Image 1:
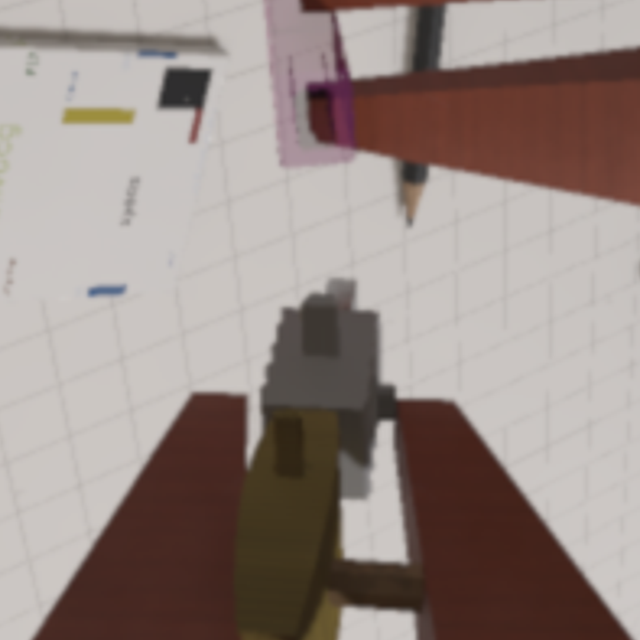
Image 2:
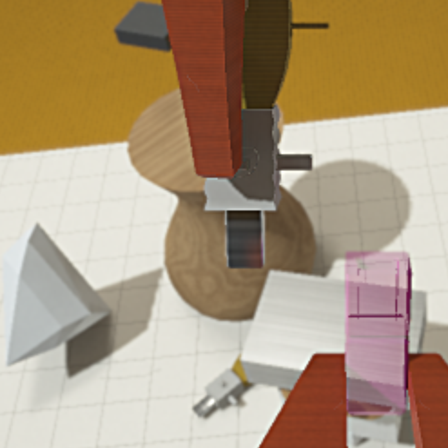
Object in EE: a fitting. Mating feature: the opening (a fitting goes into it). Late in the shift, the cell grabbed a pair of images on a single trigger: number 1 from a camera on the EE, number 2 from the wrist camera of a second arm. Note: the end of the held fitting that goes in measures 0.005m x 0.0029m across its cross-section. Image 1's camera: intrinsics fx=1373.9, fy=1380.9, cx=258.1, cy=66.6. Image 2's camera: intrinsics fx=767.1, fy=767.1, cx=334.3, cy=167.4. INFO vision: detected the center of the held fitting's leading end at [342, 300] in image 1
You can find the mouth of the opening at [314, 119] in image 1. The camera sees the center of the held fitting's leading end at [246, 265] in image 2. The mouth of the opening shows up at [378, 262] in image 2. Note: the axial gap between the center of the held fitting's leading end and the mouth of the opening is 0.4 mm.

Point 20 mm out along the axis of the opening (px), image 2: [381, 125]
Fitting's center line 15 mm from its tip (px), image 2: [243, 156]
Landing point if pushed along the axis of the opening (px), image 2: [246, 267]
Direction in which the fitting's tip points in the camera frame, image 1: [0.16, -0.39, 0.91]
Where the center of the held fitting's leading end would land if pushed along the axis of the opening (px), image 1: [342, 298]
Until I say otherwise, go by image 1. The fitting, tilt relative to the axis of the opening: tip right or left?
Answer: Right
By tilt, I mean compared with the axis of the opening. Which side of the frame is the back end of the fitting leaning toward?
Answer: Left
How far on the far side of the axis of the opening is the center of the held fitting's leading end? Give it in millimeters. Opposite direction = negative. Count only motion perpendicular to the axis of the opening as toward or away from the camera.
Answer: 18.2
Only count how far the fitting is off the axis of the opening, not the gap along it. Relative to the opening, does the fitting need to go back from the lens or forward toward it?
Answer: Forward toward the lens, 18.2 mm.
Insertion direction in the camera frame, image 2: [0.00, 0.93, 0.36]
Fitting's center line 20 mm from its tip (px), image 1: [316, 439]
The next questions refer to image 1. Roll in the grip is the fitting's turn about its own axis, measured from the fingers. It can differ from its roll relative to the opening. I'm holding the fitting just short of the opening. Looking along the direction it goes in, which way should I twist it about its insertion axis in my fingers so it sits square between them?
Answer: Clockwise
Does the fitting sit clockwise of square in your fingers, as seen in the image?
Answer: No
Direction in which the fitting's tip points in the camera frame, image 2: [0.00, 0.99, 0.17]
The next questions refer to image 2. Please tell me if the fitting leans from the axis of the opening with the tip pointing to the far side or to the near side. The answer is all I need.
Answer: Near side
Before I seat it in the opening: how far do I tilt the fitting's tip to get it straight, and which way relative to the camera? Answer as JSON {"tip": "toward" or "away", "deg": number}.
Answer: {"tip": "away", "deg": 11}
